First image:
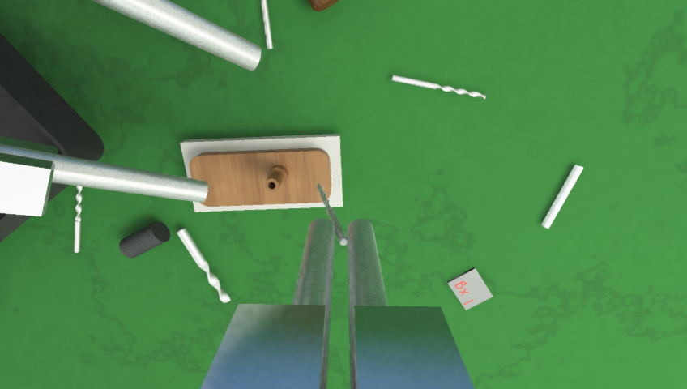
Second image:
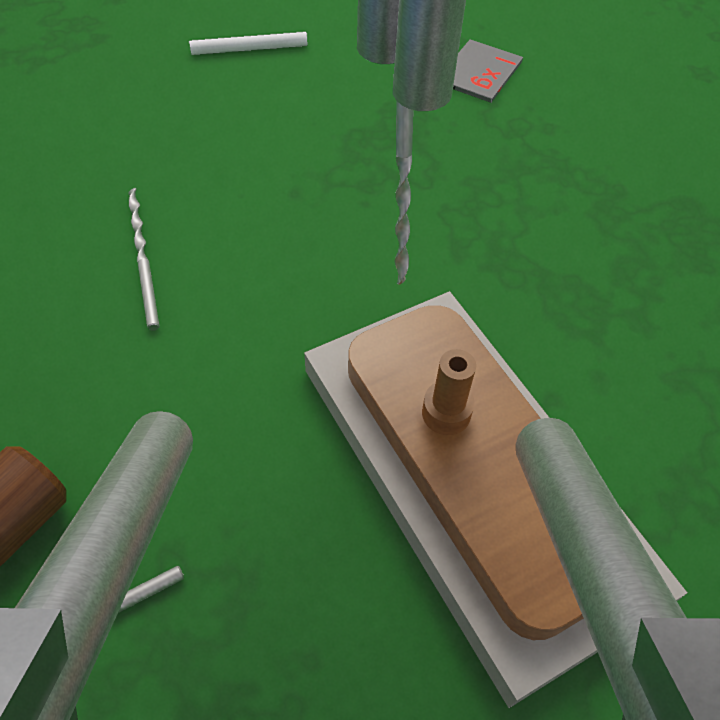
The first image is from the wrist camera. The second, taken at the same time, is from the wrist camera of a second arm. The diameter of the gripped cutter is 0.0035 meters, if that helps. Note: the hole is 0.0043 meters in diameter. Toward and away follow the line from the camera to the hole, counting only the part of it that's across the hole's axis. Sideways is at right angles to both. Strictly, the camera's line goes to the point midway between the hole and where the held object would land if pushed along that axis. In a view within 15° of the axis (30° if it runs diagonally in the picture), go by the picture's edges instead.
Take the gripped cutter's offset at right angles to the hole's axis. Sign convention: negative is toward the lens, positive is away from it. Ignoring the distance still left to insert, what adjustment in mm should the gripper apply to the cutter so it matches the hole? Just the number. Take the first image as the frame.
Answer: 11.4
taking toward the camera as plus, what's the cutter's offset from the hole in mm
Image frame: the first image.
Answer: +11.4 mm
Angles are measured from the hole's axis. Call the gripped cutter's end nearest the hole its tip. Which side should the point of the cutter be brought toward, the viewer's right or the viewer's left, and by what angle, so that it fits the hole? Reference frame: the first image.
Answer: The viewer's right, 14°
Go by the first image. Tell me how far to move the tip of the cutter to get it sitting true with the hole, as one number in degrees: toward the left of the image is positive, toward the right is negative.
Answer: -14°
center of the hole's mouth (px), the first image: (271, 185)
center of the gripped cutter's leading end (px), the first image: (319, 185)
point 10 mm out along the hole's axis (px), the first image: (267, 191)
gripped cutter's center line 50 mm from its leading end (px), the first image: (338, 229)
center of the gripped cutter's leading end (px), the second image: (401, 280)
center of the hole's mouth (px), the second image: (458, 364)
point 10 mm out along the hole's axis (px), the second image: (464, 338)
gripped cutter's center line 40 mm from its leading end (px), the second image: (404, 125)
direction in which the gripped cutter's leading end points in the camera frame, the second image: [0.02, 0.75, 0.66]
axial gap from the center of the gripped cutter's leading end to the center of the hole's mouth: 0.5 mm
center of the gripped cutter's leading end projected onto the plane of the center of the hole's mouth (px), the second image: (401, 282)
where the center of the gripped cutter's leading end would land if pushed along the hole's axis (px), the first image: (319, 185)
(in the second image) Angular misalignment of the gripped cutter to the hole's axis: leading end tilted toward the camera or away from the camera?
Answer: toward
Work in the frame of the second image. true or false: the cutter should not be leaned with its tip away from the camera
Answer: false
